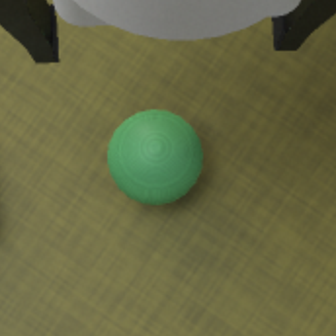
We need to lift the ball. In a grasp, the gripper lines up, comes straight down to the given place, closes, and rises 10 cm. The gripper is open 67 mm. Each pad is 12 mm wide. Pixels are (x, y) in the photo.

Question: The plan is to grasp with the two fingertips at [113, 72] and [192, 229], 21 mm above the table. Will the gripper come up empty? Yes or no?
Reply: No
